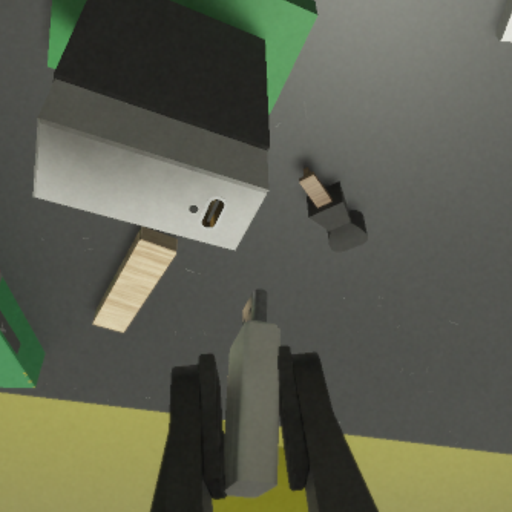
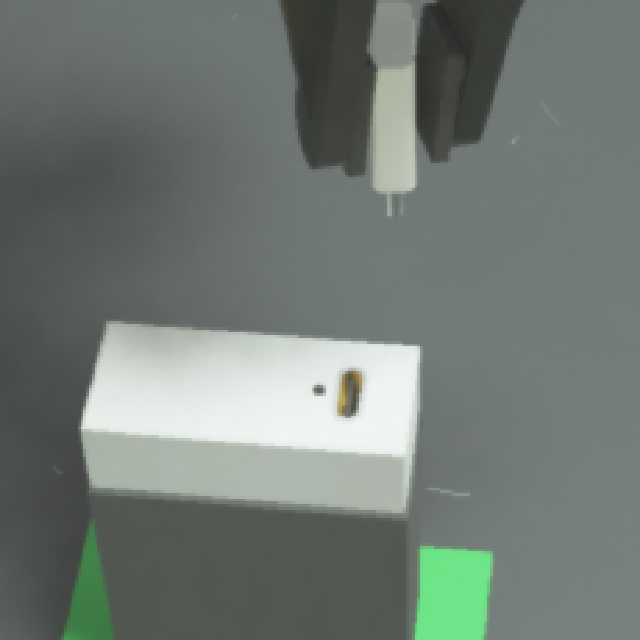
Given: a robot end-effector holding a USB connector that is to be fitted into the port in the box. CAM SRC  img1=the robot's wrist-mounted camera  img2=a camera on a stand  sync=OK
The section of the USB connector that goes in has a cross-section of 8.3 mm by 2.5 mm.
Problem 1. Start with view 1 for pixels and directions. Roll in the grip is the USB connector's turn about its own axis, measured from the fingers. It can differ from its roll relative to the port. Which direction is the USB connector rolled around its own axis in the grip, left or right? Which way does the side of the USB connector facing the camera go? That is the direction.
Right

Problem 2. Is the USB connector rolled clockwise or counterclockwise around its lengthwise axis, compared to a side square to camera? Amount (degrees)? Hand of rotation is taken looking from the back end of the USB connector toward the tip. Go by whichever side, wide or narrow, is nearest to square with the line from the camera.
Clockwise, 15°

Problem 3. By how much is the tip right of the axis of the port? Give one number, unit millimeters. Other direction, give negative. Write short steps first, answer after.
Tip at (255, 300), port at (212, 214)
Gap along the axis ≈ 29.7 mm
Pushed straight in, it lands at (253, 185)
Its miss has a component of 40.2 px right
Scale that way ≈ 4.67 px/mm
Offset = 40.2 / 4.67 = 8.6 mm
Answer: 8.6

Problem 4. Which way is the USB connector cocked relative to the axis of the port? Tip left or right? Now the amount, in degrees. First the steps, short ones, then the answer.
Tip at (255, 300)
30 mm back along its center line: (247, 485)
If it were straight, that would be at (257, 481)
The difference has a component of 8.2 px left
At about 7.34 px/mm, that's 8.2 / 7.34 = 1.1 mm
Its back end leans asin(1.1 / 30) = 2° that way, so its tip points right
Answer: Right, 2°

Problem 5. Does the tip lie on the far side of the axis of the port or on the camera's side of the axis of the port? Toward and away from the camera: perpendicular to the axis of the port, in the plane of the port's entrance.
Camera's side

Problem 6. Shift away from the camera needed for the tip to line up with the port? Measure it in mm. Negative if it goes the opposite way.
8.6

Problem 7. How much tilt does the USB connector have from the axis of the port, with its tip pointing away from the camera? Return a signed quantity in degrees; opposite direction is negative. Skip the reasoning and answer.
-5

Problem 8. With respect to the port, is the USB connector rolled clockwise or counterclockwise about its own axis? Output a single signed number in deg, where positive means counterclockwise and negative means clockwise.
6

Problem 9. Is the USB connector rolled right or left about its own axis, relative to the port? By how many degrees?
Left, 6°

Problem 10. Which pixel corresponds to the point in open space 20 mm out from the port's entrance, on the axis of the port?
(208, 285)

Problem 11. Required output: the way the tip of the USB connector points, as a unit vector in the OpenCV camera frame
[0.04, -0.85, 0.53]

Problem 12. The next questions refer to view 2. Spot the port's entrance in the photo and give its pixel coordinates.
(349, 393)

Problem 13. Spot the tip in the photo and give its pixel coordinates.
(394, 194)

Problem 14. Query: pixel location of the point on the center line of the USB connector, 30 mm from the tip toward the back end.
(390, 37)

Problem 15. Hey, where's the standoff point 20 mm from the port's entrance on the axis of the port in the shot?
(347, 299)

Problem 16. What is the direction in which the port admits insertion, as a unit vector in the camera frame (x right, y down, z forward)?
[0.00, 0.59, 0.81]

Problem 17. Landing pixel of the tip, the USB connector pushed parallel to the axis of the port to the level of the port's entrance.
(394, 339)

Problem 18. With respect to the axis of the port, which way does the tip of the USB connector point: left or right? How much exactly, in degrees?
Right, 1°
